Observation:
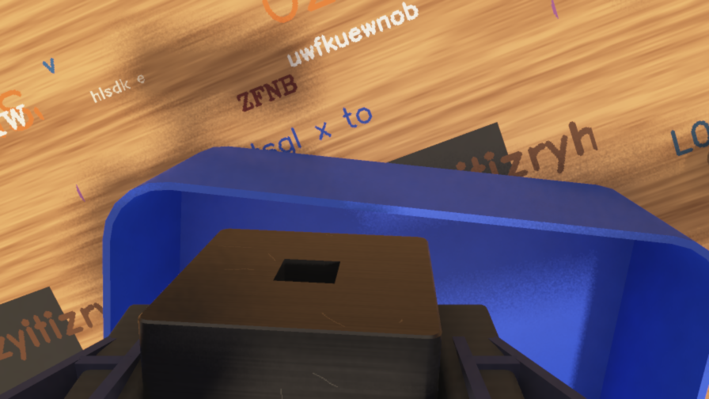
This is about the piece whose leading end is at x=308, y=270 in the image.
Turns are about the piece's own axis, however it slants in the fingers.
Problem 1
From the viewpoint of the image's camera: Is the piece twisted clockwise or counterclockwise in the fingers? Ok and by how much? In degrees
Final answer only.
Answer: 4° clockwise
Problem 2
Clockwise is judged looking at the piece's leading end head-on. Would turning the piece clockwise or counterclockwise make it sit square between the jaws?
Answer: counterclockwise
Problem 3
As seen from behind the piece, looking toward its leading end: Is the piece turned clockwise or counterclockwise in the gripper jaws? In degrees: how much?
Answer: 4° counterclockwise
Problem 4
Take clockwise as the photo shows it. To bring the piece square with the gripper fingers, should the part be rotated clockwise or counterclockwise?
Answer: counterclockwise
